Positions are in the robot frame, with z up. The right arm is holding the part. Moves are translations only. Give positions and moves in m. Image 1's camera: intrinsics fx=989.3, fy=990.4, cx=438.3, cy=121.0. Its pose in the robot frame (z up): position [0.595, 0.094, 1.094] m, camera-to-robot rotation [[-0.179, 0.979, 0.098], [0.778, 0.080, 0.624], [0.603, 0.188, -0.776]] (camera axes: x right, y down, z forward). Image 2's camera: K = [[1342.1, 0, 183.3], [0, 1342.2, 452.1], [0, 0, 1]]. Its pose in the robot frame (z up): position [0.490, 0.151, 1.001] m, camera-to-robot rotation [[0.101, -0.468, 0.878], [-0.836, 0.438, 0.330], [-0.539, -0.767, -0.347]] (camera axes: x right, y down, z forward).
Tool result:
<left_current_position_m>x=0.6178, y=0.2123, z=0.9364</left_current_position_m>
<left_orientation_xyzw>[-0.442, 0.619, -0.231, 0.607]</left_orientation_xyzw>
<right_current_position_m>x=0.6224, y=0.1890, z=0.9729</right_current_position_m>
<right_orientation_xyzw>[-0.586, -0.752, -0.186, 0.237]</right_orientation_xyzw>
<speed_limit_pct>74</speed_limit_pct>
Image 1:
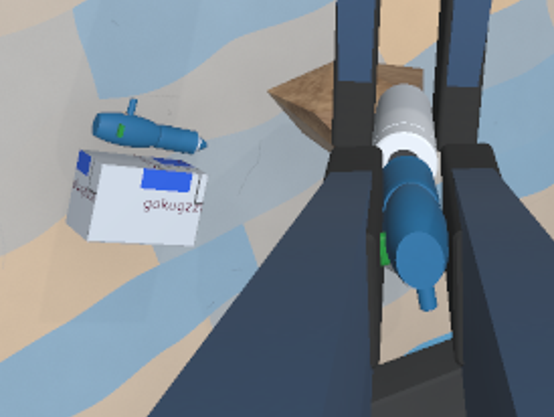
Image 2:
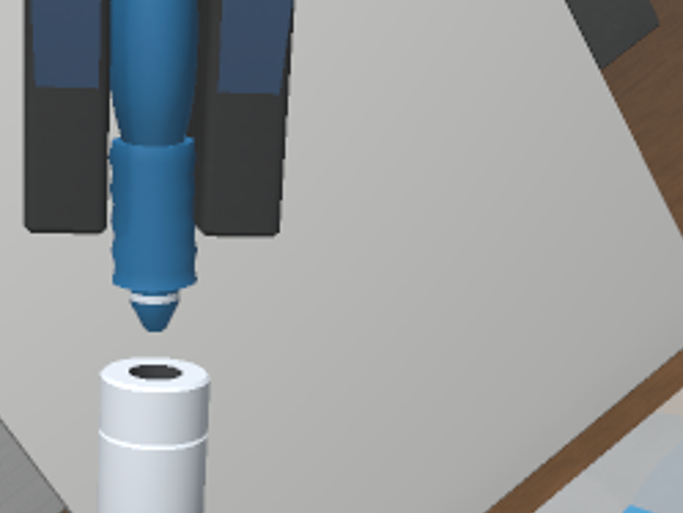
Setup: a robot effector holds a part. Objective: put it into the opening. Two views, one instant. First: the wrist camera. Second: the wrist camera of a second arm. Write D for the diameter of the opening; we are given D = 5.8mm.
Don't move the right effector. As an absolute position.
x=0.6224, y=0.1890, z=0.9729
